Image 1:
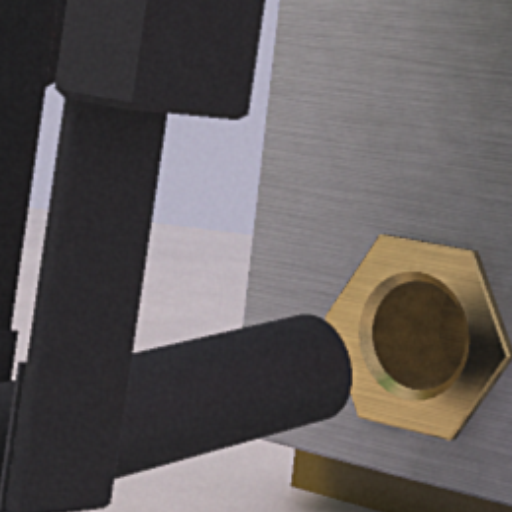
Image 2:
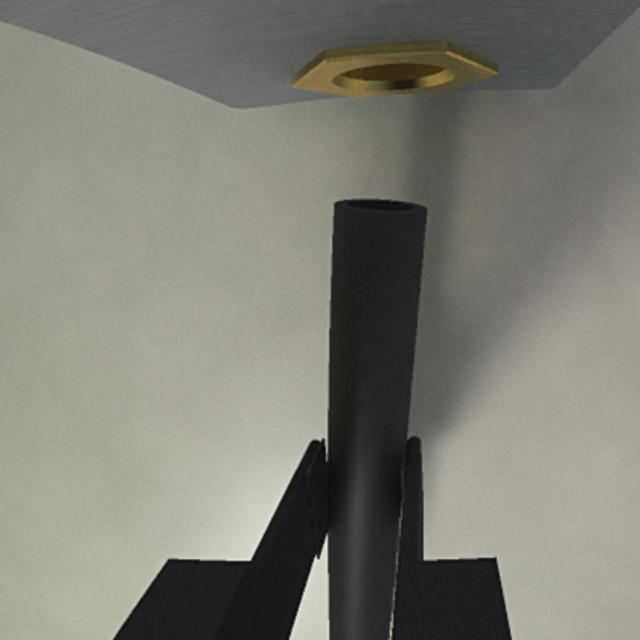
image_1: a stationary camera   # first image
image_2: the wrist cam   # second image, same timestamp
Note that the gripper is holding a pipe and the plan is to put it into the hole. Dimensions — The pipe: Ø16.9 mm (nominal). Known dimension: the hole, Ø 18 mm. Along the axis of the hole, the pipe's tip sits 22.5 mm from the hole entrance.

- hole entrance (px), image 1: (412, 335)
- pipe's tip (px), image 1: (312, 367)
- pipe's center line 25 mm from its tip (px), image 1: (197, 396)
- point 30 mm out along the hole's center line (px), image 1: (308, 345)
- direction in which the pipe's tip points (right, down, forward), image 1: [0.75, -0.10, 0.66]
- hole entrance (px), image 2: (393, 78)
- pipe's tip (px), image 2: (380, 205)
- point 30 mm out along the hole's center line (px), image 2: (402, 246)
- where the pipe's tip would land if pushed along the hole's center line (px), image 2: (374, 85)
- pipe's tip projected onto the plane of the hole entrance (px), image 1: (390, 358)
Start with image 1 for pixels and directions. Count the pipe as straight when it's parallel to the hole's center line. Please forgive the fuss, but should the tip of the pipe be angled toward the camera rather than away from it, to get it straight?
No
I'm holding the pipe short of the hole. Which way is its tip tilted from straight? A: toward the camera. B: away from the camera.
A
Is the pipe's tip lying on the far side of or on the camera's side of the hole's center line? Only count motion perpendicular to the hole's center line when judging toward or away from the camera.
far side
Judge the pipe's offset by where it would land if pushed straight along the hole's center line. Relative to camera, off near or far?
Far
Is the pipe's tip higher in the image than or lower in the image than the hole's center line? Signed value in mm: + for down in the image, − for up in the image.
+3.4
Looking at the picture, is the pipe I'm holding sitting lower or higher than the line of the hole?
lower
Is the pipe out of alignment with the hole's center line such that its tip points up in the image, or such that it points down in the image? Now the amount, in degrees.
5.9° up
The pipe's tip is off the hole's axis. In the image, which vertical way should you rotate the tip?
Down
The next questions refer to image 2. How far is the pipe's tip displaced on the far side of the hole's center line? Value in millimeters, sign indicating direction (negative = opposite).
+4.8
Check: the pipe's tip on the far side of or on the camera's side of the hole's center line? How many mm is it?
4.8 mm to the far side
